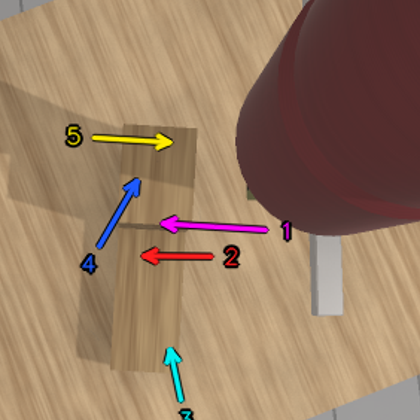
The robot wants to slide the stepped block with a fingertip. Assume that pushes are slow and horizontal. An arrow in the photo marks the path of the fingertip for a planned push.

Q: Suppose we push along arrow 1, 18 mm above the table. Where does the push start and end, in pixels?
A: From (265, 229) to (163, 223)

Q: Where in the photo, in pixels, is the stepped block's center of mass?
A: (152, 223)

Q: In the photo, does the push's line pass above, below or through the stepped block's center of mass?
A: Through it

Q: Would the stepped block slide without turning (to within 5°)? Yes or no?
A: Yes
